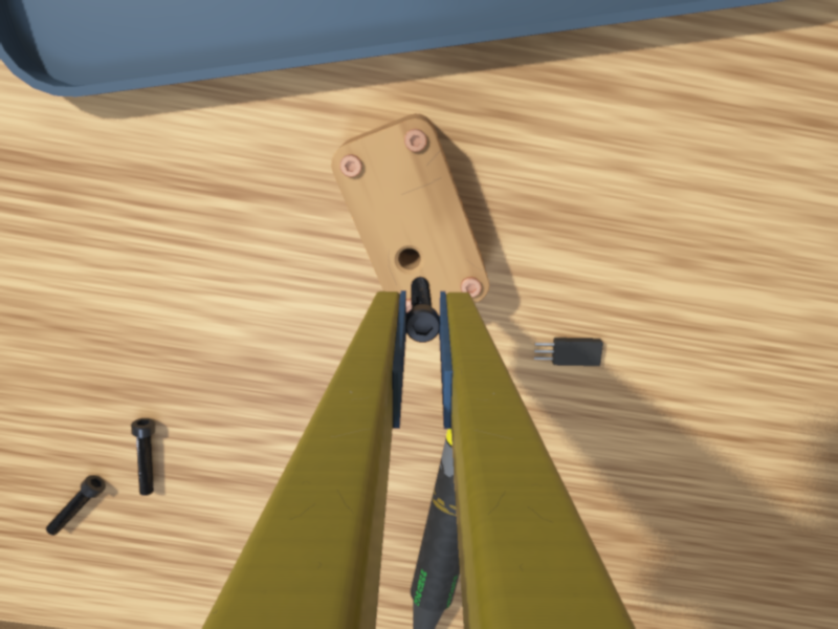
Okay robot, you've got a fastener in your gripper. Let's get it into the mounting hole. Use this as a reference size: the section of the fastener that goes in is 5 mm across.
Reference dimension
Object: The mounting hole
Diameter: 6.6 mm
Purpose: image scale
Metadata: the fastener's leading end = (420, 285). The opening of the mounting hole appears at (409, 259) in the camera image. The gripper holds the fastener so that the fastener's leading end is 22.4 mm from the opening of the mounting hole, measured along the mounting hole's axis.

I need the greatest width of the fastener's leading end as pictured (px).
19 px
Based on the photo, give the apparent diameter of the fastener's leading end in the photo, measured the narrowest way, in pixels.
18 px
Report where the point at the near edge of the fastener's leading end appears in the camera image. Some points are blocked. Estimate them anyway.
(420, 276)
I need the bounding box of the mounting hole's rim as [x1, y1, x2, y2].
[397, 248, 420, 270]
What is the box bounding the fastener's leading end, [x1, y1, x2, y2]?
[410, 276, 429, 294]
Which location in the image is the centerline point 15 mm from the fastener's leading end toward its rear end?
(421, 305)
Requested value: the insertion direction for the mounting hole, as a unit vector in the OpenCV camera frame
[0.00, -0.36, 0.93]
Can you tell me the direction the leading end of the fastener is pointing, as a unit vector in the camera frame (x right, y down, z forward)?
[-0.02, -0.36, 0.93]
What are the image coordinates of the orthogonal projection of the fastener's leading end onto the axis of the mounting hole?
(407, 284)
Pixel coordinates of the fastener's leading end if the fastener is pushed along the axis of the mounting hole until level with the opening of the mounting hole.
(420, 260)
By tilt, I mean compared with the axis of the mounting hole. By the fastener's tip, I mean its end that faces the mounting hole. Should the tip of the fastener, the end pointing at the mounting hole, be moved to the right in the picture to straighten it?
Yes
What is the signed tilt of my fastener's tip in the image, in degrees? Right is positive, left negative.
-2°
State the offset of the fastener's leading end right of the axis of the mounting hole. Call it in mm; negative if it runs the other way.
3.2
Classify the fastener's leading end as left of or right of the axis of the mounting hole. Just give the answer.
Right
